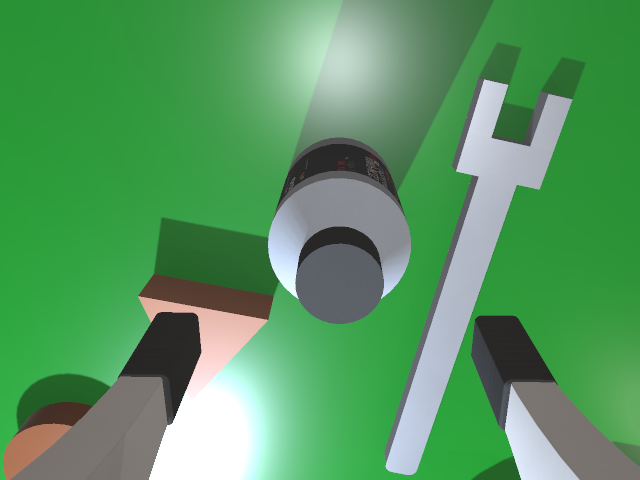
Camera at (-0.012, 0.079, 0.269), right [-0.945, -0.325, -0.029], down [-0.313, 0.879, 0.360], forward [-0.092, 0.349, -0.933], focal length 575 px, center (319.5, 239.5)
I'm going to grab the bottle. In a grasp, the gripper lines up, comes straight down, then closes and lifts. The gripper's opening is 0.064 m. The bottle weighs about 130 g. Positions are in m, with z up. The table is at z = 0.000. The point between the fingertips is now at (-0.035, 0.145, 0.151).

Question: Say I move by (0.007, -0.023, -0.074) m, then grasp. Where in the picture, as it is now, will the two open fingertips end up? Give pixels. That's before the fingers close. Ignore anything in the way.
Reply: (244, 160) and (433, 161)

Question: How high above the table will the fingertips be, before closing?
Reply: 0.077 m

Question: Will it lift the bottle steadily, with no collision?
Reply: No
